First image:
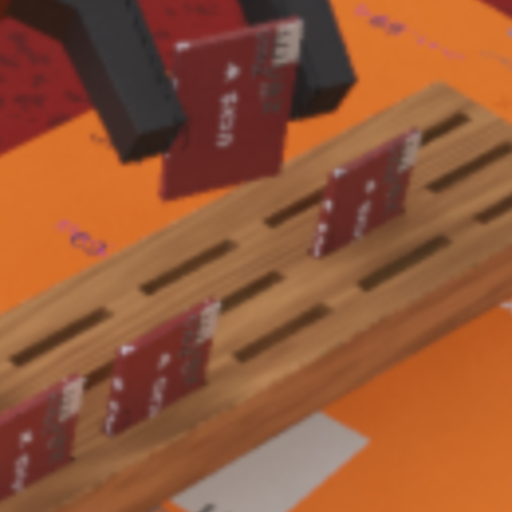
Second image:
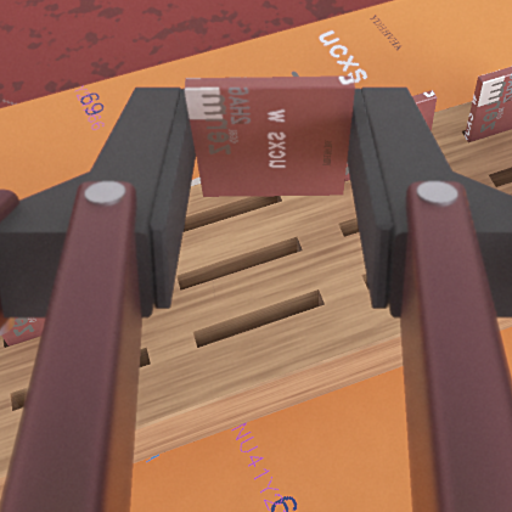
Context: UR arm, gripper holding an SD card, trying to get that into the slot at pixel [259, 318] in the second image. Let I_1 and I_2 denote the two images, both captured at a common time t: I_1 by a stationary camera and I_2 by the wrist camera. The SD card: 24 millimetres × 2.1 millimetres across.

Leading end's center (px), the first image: [219, 186]
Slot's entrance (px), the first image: [189, 266]
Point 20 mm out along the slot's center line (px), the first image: [205, 183]
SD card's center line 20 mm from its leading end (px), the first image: [231, 91]
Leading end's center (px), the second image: [273, 191]
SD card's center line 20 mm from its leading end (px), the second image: [271, 128]
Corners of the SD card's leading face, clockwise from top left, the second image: [203, 186], [342, 185], [343, 195], [203, 197]
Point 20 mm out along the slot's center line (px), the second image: [253, 267]
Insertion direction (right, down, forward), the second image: [0.04, 0.65, 0.76]
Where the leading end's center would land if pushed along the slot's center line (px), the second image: [278, 267]
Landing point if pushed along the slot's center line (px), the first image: [196, 303]
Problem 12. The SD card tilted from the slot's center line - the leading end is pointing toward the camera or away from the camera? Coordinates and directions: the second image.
Away
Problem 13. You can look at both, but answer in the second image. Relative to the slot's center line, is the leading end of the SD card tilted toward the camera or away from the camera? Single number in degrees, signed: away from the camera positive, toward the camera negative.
4
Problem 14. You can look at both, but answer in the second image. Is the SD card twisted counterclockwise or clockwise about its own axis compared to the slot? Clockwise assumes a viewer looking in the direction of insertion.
Clockwise
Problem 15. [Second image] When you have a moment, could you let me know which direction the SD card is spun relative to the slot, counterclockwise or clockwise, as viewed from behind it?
Clockwise
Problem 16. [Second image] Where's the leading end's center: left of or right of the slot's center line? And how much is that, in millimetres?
5 mm right
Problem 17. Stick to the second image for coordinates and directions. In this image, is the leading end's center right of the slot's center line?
Yes
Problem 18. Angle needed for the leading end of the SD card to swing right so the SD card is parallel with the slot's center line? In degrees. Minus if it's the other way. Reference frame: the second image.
1
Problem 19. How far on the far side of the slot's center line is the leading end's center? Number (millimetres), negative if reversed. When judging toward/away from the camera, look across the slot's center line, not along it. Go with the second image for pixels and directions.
10
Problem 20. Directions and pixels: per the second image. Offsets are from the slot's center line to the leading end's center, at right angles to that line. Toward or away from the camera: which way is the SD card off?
Away from the camera
